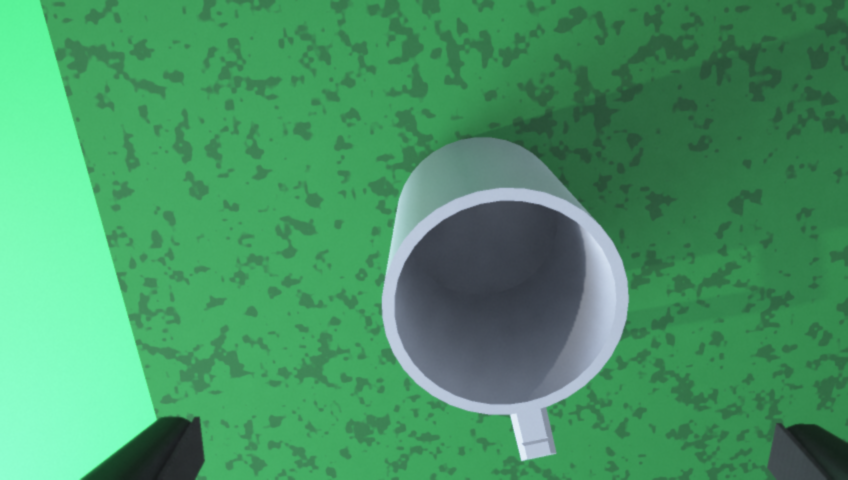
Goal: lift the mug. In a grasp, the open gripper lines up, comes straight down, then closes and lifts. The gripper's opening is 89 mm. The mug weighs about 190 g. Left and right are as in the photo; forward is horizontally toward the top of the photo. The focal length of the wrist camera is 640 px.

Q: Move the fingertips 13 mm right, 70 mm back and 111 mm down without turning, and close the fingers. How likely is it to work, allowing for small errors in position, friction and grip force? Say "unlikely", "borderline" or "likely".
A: likely
